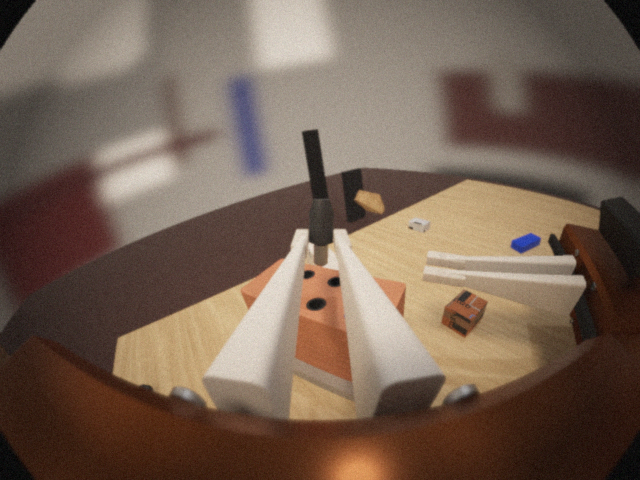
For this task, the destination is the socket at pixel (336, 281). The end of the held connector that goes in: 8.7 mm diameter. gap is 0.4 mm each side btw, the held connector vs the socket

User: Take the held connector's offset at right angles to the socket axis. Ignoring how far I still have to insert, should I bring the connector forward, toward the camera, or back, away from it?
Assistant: I should bring it back.
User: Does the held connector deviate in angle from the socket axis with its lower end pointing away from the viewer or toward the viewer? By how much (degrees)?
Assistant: 10° toward
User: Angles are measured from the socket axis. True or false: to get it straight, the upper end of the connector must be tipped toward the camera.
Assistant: True
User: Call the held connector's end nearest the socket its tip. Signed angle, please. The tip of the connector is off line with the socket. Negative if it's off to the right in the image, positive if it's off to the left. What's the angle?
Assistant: 10°
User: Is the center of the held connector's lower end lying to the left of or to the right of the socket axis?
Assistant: Left
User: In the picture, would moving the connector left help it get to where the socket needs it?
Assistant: No
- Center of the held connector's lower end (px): [320, 264]
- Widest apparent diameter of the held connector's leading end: 10 px
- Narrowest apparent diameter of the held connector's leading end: 4 px
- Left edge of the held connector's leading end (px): [315, 264]
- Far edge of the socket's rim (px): [335, 278]
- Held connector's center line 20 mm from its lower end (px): [321, 231]
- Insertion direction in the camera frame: [0.15, 0.90, 0.41]
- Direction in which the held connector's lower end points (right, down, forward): [-0.01, 0.97, 0.25]
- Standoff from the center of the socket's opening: 0.024 m
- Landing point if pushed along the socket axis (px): [326, 296]
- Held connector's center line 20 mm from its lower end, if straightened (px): [315, 233]
